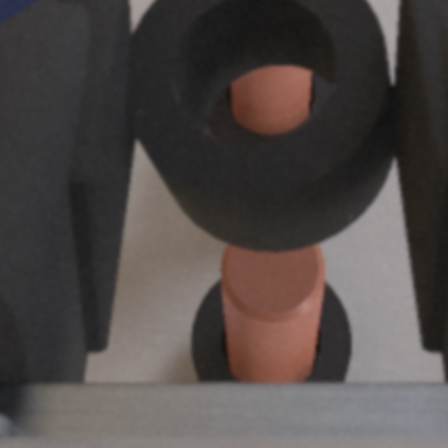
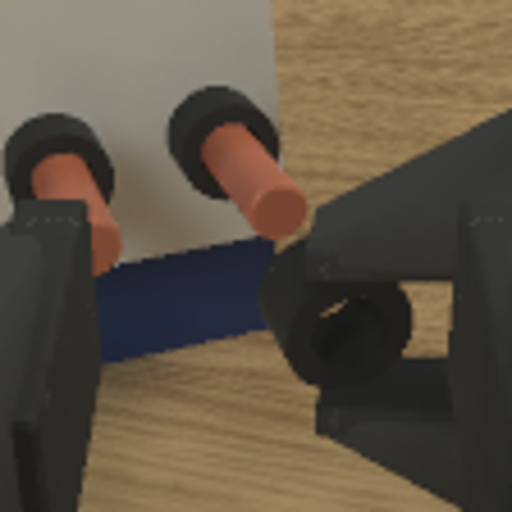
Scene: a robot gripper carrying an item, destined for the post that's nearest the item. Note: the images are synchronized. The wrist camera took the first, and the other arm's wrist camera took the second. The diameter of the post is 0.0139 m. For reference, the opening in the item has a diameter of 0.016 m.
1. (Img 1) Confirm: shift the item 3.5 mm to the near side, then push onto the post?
No. Swing the item's rear end 8.1° right, pivoting on its leading end. Then make that move, and slide it straight on.
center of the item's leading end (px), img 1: (277, 133)
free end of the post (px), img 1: (272, 267)
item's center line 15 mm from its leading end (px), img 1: (256, 75)
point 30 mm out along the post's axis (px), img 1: (274, 188)
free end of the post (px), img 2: (279, 212)
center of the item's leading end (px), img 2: (319, 284)
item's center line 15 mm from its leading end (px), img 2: (346, 327)
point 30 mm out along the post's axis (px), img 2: (324, 267)
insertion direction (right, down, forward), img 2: [-0.30, -0.31, 0.90]
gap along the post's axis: 37.2 mm
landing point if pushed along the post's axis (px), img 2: (264, 214)
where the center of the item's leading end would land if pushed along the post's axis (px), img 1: (274, 240)

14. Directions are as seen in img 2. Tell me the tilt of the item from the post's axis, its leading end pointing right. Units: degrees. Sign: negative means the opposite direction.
-1.0

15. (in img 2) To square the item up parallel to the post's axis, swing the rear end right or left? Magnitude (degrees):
left, 1.0°
